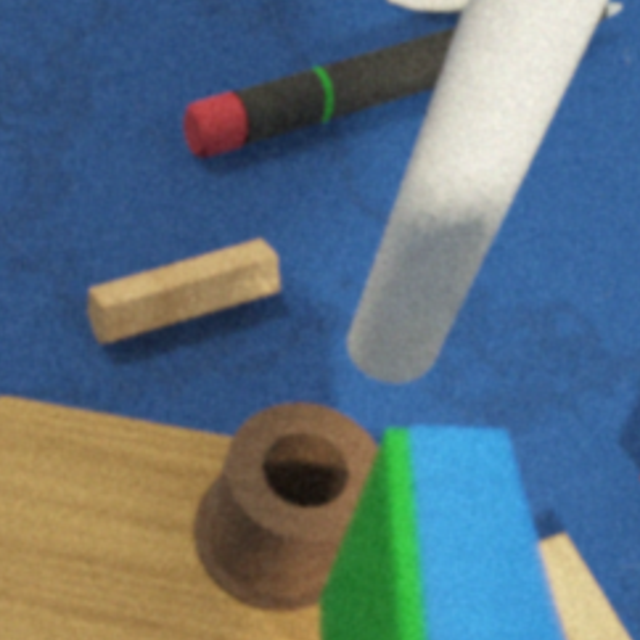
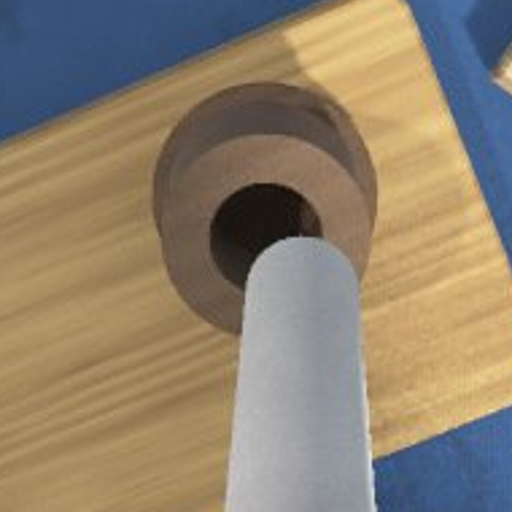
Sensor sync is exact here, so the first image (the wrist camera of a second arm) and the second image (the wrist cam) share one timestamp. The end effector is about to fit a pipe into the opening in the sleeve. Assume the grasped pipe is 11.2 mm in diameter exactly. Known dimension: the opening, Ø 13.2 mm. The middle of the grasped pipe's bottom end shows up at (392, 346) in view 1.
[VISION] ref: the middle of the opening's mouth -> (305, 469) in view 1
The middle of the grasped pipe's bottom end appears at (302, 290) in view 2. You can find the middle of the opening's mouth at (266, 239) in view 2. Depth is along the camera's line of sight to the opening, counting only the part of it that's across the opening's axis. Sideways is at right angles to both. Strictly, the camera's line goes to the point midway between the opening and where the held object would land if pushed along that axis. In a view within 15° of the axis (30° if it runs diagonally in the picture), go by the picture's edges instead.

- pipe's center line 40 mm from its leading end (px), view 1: (497, 92)
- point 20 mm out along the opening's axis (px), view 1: (339, 392)
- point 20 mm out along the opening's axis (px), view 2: (267, 288)
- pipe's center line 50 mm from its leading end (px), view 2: (300, 500)
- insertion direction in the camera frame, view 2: [-0.03, -0.40, 0.91]
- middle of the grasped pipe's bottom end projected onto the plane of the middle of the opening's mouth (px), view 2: (295, 217)
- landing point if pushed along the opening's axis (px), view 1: (333, 469)

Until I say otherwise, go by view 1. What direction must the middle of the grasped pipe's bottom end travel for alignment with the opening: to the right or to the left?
left

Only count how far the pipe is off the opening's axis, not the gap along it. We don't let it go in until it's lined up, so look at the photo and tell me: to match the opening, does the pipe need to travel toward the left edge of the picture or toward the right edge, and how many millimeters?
Toward the left edge, 3.8 mm

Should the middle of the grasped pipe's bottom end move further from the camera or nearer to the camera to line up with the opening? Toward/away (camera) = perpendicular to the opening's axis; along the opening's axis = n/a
nearer

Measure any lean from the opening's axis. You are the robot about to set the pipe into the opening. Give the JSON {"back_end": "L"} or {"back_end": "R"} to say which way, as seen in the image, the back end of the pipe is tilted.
{"back_end": "L"}

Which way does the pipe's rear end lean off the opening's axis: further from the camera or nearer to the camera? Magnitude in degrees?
nearer, 2°

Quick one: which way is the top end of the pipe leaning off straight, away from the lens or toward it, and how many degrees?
Toward the lens, 2°

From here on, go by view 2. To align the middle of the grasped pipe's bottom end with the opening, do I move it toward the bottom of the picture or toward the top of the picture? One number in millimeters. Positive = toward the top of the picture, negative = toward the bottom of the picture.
-2.6

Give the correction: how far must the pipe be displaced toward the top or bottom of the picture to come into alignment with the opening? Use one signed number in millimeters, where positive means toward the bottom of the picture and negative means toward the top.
+2.6 mm
